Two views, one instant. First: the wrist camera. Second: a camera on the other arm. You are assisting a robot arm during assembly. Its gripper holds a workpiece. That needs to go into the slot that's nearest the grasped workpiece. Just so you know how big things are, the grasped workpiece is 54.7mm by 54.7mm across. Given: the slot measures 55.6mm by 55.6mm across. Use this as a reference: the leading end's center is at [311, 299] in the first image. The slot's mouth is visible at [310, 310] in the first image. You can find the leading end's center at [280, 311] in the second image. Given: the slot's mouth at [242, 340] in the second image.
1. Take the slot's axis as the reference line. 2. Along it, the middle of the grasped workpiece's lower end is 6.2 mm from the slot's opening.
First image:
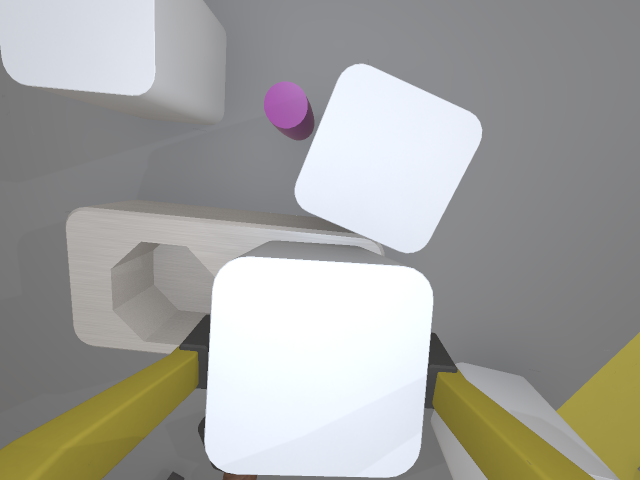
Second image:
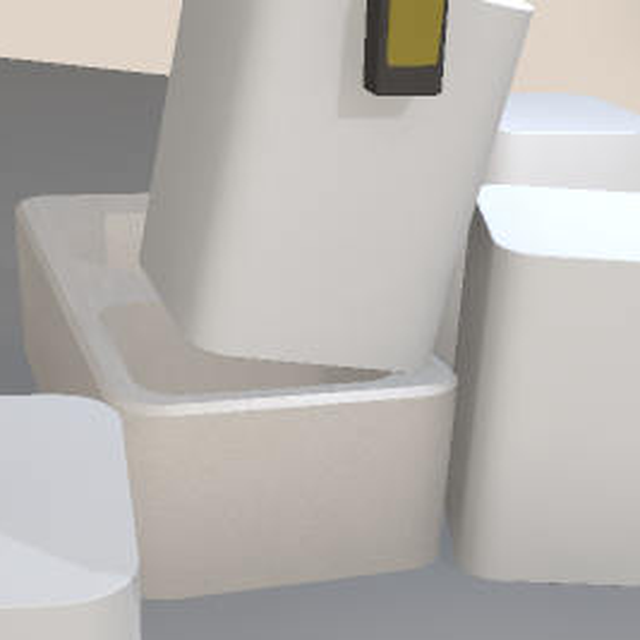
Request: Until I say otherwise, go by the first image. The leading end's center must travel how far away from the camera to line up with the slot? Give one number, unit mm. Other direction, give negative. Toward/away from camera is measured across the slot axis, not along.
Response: 8.5
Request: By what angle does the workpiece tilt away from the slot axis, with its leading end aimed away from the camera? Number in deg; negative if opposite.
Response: 10
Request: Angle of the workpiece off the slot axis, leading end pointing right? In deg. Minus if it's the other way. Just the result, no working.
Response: -4
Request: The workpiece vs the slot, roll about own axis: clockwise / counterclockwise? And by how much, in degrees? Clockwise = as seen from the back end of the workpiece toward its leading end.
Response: 1° counterclockwise
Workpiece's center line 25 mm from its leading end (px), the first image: [313, 314]
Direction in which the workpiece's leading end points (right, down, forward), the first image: [-0.05, -0.05, 1.00]
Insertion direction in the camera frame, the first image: [0.04, -0.21, 0.98]
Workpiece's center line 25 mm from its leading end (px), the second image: [306, 200]
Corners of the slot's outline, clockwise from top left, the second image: [92, 304], [322, 293], [406, 378], [142, 398]
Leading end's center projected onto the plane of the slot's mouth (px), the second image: [279, 338]
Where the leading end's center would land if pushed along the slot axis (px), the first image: [312, 294]
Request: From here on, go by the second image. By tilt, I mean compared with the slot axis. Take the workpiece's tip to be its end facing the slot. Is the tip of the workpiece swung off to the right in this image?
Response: No.
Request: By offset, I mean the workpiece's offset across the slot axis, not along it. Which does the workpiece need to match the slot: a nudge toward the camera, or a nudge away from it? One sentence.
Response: It needs a nudge toward the camera.
